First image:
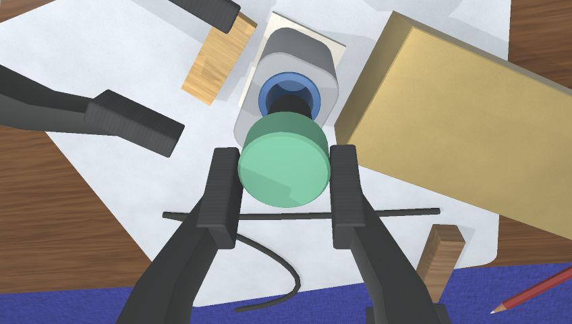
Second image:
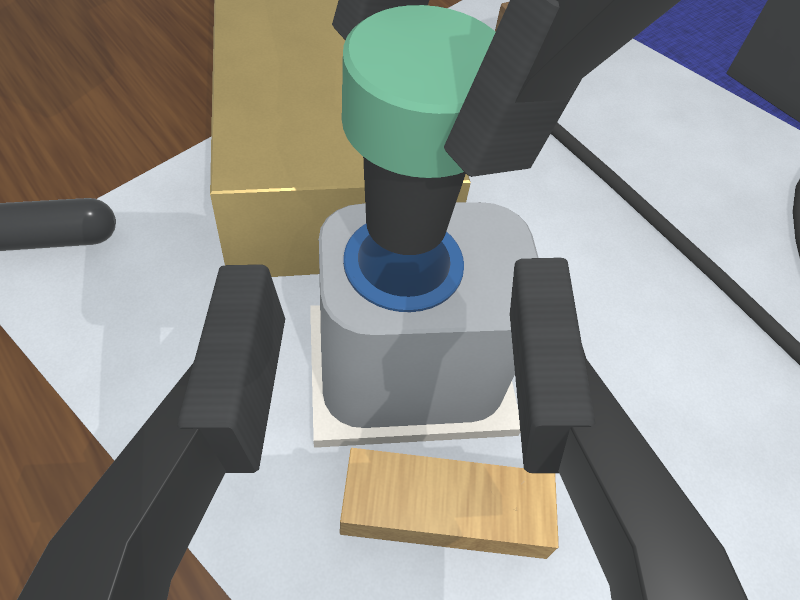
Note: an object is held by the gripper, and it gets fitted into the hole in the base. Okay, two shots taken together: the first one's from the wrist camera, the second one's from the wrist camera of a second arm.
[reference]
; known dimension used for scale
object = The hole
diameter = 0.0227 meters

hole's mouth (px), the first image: (289, 103)
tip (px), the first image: (289, 114)
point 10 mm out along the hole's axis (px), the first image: (288, 112)
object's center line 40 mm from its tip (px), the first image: (284, 166)
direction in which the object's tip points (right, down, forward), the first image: [0.05, -0.56, 0.82]
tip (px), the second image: (406, 223)
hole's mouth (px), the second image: (404, 258)
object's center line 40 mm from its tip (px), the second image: (427, 75)
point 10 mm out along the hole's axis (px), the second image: (408, 231)
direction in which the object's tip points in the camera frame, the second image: [-0.09, 0.57, 0.81]
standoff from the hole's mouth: 12 mm
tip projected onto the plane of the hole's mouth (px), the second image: (401, 256)
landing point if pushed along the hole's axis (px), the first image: (291, 103)

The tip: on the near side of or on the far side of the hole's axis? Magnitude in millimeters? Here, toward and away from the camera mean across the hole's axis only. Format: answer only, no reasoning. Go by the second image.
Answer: far side, 1 mm

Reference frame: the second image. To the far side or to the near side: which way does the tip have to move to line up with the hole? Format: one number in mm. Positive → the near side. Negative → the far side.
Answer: 1
